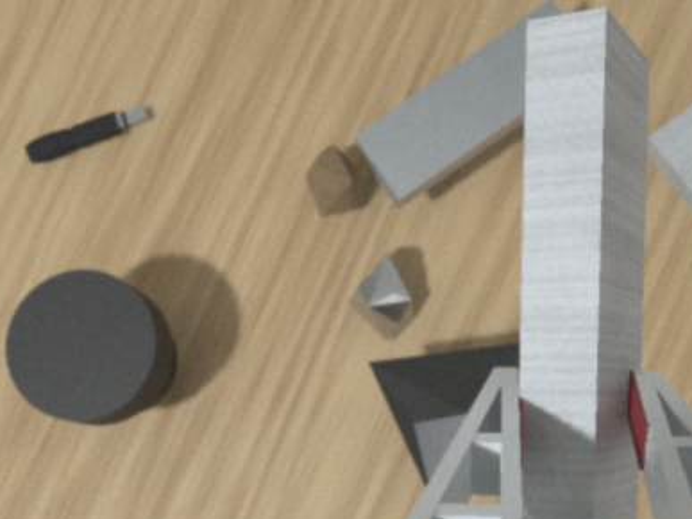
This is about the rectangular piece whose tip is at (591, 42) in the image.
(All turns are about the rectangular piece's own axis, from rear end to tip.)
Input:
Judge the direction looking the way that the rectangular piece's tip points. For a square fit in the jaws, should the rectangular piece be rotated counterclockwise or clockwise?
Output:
clockwise
